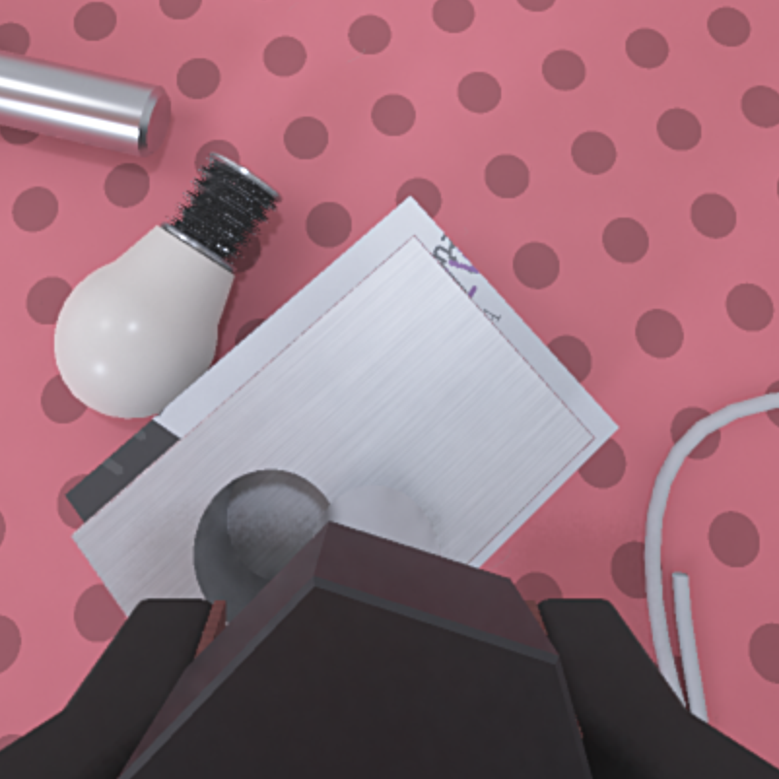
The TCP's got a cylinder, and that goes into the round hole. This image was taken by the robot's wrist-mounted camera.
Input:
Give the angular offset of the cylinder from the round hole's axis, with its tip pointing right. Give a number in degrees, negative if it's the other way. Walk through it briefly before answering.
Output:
Tip at [374, 550]
50 mm back along its center line: [373, 647]
If it were straight, that would be at [373, 647]
The difference has a component of 0.0 px right
At about 8.45 px/mm, that's 0.0 / 8.45 = 0.0 mm
Its back end leans asin(0.0 / 50) = 0° that way
Answer: 0

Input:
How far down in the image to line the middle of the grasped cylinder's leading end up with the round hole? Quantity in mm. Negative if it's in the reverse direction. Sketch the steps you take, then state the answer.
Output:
Tip at [374, 550], round hole at [268, 549]
Gap along the axis ≈ 7.5 mm
Pushed straight in, it lands at [374, 541]
Its miss has a component of 7.9 px up in the image
Scale that way ≈ 5.84 px/mm
Offset = 7.9 / 5.84 = 1.4 mm
Answer: +1.4

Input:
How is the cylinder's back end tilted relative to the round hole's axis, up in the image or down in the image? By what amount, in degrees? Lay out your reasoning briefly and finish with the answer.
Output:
Tip at [374, 550]
50 mm back along its center line: [373, 647]
If it were straight, that would be at [373, 647]
The difference has a component of 0.0 px up in the image
At about 9.6 px/mm, that's 0.0 / 9.6 = 0.0 mm
Its back end leans asin(0.0 / 50) = 0° that way
Answer: 0°

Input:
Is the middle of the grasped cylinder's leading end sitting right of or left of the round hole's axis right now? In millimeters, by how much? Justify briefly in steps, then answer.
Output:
Tip at [374, 550], round hole at [268, 549]
Gap along the axis ≈ 7.5 mm
Pushed straight in, it lands at [374, 541]
Its miss has a component of 105.9 px right
Scale that way ≈ 5.31 px/mm
Offset = 105.9 / 5.31 = 19.9 mm
Answer: Right, 19.9 mm

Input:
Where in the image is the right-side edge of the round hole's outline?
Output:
[342, 549]

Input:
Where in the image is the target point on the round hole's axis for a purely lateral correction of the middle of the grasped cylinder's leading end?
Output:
[262, 559]
